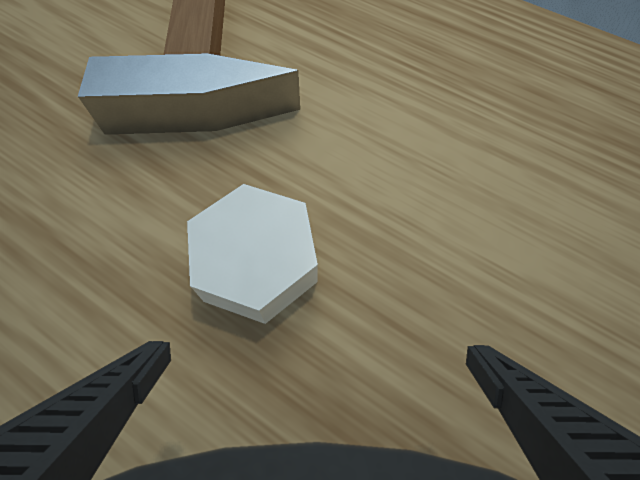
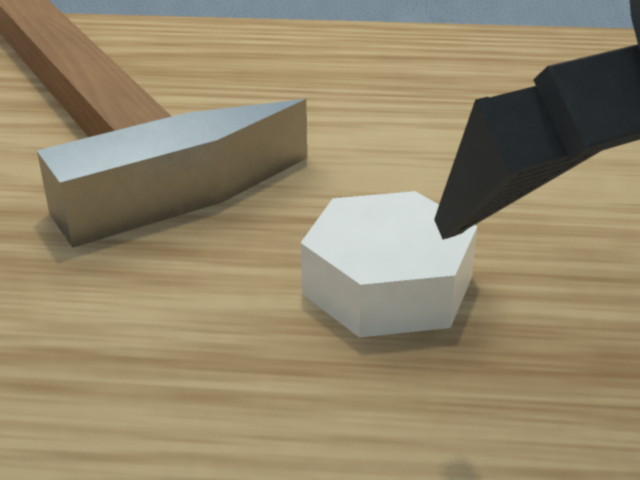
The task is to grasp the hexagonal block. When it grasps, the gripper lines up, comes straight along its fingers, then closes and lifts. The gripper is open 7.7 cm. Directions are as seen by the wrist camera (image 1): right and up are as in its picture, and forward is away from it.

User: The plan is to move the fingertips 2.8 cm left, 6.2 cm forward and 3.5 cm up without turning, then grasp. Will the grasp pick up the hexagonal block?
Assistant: Yes
